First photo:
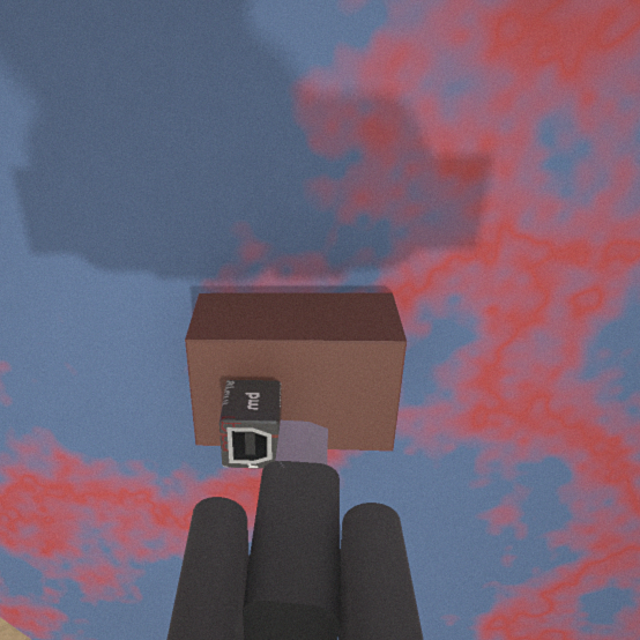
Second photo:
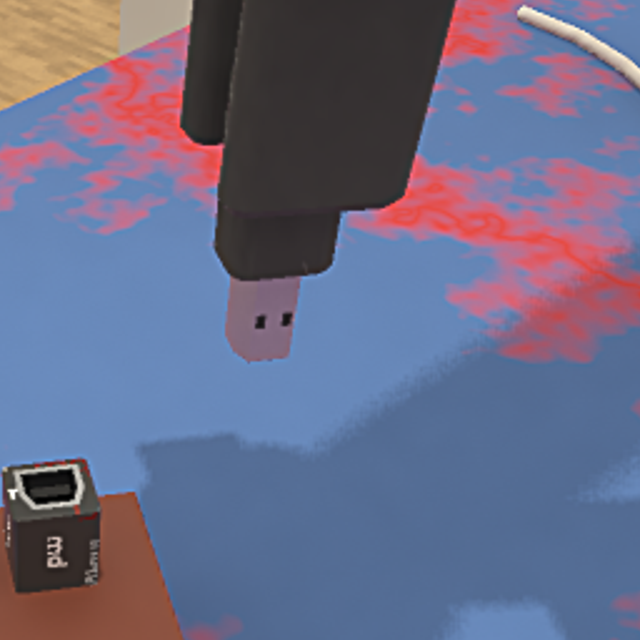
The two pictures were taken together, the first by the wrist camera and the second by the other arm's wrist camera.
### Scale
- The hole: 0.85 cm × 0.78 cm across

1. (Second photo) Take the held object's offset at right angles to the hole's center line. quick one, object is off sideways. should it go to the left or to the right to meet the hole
to the left

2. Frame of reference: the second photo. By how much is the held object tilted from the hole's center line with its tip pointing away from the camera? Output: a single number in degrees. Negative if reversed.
-2.9

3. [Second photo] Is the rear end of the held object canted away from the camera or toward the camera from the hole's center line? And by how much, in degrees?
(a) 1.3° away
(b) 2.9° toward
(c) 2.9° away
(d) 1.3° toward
c

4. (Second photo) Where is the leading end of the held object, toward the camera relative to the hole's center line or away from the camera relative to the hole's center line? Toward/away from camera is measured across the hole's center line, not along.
Toward

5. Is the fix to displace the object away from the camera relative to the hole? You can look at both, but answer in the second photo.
Yes
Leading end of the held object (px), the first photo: x=303, y=440
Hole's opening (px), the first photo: x=249, y=446
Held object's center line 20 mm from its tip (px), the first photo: x=297, y=540
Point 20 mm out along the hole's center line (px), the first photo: x=242, y=514
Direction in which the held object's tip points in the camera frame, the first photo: [0.16, -0.53, 0.84]
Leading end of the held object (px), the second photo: x=260, y=346
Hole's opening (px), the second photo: x=50, y=487
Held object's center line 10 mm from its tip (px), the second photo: x=269, y=274
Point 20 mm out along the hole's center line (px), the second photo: x=50, y=376
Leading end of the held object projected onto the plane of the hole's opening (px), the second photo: x=234, y=514
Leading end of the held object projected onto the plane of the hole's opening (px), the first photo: x=302, y=344
